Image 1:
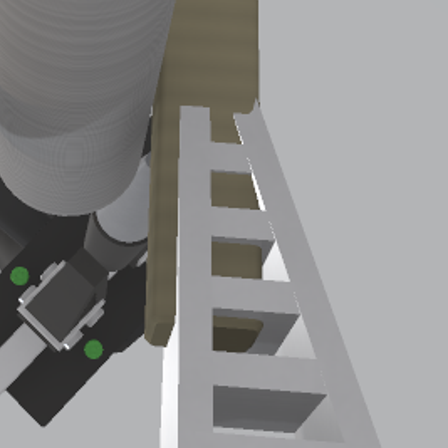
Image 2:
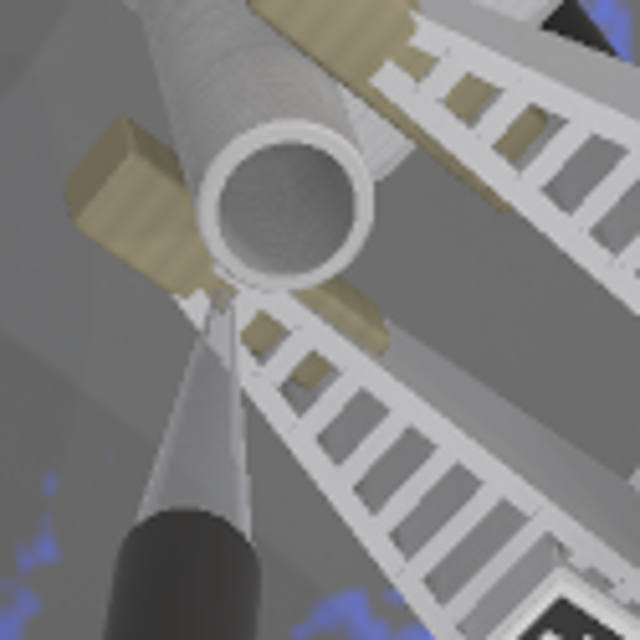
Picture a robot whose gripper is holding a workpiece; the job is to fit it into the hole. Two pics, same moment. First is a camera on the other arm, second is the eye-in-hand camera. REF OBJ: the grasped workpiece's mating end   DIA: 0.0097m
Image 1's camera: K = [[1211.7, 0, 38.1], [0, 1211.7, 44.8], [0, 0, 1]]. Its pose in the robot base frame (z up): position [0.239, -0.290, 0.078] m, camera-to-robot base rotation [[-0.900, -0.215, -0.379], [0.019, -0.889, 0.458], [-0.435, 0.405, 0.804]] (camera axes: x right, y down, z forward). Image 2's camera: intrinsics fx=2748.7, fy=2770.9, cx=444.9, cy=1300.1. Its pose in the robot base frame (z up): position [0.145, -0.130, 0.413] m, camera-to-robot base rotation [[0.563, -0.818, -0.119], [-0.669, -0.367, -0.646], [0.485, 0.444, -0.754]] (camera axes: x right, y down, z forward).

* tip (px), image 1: (154, 159)
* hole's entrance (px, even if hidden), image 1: (67, 146)
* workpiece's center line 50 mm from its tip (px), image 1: (129, 207)
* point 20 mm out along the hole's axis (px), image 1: (62, 210)
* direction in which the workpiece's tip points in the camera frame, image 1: [-0.02, -0.23, -0.97]
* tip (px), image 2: (222, 299)
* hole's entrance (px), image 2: (287, 210)
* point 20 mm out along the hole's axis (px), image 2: (325, 334)
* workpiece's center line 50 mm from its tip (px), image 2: (190, 555)
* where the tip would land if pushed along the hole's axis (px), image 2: (221, 292)
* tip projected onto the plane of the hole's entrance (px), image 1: (155, 155)
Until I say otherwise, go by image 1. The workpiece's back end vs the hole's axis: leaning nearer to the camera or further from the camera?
further
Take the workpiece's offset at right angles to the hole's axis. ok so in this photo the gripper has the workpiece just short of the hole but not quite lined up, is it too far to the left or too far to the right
too far to the right
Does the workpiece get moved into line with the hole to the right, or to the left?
left
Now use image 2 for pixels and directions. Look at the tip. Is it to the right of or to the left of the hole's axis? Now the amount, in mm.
left, 7.6 mm
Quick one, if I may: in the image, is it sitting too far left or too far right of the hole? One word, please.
left
